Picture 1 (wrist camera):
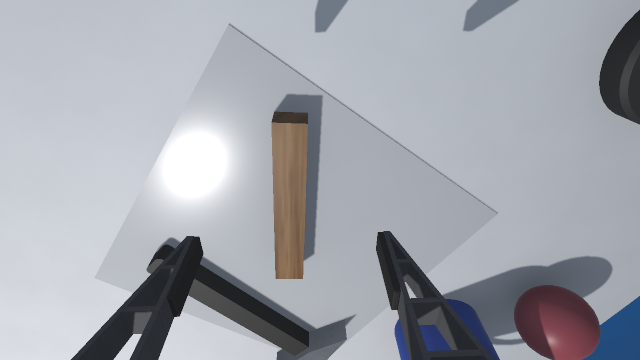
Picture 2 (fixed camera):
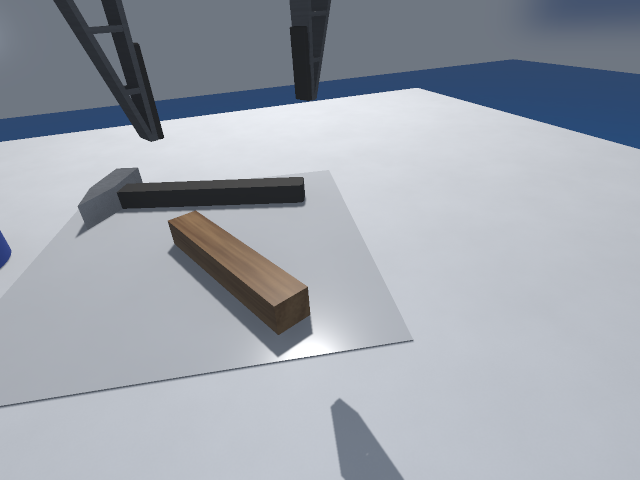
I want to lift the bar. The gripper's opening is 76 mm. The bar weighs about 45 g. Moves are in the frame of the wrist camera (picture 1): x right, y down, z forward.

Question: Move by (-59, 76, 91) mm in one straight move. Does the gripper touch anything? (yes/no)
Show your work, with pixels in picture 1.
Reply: Path of the gripper's tip: (289, 242) to (217, 326)
Height above the table: 118 mm to 77 mm
Nothing is in the way.
Answer: no

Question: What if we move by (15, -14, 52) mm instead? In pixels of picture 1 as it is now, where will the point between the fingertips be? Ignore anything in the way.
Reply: (323, 202)

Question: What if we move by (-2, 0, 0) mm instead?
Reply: (285, 242)

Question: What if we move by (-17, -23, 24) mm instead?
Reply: (259, 189)

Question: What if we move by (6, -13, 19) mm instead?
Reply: (304, 208)

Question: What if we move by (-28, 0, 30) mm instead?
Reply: (240, 231)

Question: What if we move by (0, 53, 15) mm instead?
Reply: (292, 347)

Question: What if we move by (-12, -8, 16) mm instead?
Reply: (268, 220)

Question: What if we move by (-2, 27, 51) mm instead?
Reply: (293, 272)
